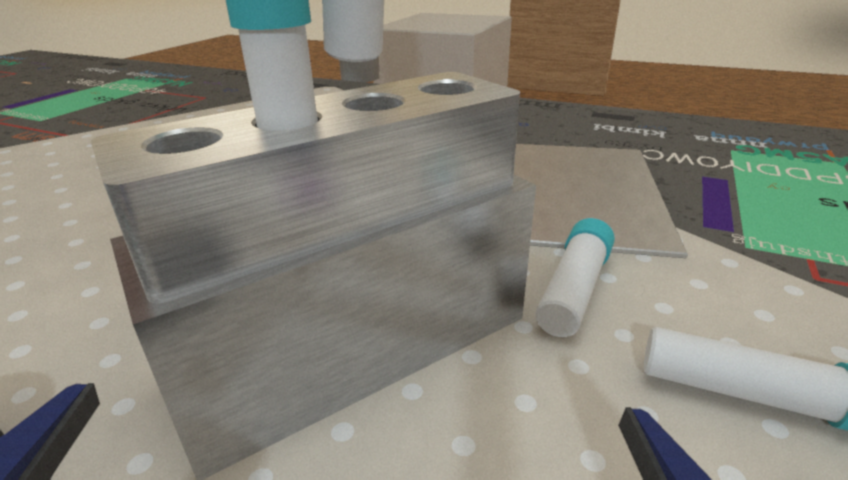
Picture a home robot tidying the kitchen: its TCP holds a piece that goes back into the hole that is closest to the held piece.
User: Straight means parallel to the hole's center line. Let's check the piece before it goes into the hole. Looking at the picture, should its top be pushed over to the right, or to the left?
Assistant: Left
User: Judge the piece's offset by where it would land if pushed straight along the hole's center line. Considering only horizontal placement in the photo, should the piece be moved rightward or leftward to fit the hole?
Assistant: It should be moved rightward.
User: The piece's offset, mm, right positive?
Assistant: -4.7 mm
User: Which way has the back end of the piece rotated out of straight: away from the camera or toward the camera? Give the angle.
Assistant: Toward the camera, 10°
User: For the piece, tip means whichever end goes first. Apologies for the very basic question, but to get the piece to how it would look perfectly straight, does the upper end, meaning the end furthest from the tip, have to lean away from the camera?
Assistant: Yes
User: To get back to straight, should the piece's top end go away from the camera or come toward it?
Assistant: Away
